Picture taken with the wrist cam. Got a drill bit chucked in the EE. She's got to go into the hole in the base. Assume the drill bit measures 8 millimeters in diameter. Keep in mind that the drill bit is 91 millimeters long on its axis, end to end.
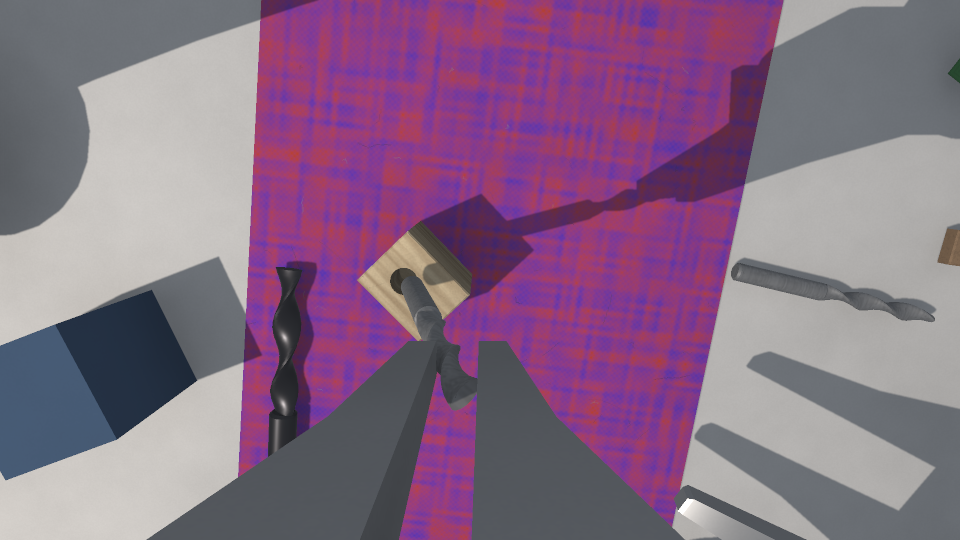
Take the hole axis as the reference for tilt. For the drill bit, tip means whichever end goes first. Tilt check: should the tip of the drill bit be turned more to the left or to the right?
right
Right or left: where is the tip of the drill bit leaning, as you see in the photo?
left
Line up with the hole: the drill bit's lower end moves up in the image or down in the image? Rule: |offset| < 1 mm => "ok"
ok
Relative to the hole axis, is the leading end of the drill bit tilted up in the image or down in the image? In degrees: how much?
up, 2 degrees
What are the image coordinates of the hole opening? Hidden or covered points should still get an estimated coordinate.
(404, 281)
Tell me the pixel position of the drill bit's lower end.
(411, 286)
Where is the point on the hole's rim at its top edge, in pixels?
(403, 267)
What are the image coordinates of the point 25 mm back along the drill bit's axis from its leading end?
(421, 305)
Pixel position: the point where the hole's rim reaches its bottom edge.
(404, 294)
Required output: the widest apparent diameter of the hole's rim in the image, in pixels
28 px
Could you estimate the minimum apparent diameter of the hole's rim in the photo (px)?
27 px
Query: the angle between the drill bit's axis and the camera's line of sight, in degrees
15 degrees
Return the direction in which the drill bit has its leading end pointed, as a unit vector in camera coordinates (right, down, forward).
[-0.24, -0.21, 0.95]
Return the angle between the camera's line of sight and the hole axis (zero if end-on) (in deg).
14 degrees
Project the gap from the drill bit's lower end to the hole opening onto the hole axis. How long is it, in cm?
Unclear from nearly end-on: about 0.00 to 1.50 cm. A look from the side would help.
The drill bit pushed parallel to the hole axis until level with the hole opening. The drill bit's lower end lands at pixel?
(414, 281)
